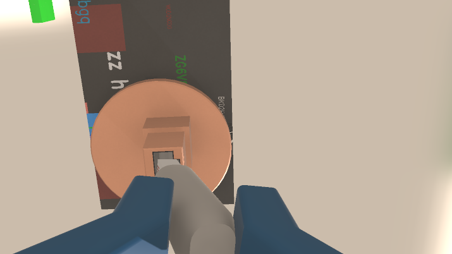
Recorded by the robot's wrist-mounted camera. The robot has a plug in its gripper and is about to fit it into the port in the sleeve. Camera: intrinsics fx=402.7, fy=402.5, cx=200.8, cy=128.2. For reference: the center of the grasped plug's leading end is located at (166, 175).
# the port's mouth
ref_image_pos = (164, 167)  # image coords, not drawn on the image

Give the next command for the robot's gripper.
Swing the plug's rear end 13° left and 13° away from the camera, pivoting on its leading end. Turn it 9° counterclockwise, as seen from its rear end. Move the plug 1 mm left and 1 mm away from the camera. Then slide it straight in.

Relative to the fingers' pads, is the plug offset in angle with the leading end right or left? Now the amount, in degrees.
14° left
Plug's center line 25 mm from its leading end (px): (181, 199)
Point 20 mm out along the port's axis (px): (158, 194)
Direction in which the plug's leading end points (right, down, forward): [-0.26, -0.17, 0.95]
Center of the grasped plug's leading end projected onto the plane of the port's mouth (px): (167, 165)
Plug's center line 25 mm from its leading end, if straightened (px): (159, 214)
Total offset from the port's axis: 1 mm
